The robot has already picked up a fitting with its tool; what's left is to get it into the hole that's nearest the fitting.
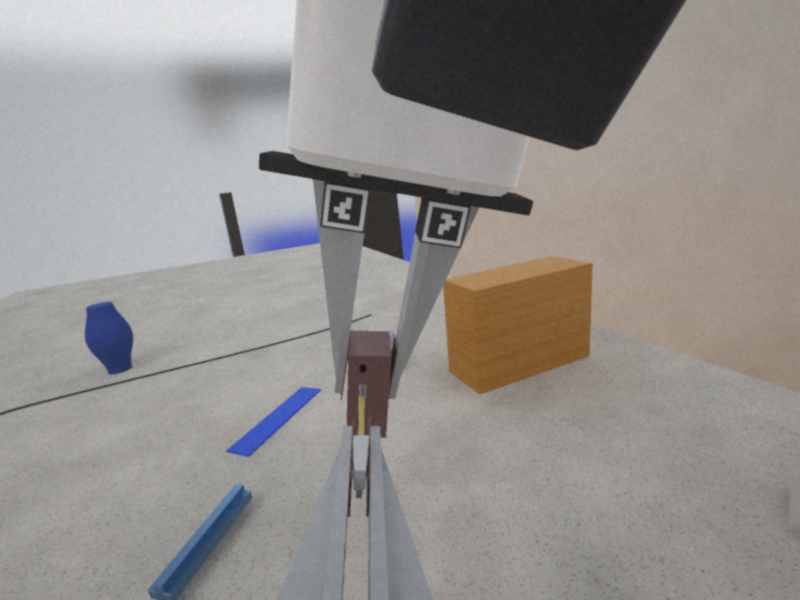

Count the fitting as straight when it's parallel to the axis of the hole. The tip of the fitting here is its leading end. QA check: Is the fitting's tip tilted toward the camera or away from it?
The tip is tilted 2° away from the camera.

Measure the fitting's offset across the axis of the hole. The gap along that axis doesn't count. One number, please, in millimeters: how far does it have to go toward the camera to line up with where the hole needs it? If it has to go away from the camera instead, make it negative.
+6.1 mm
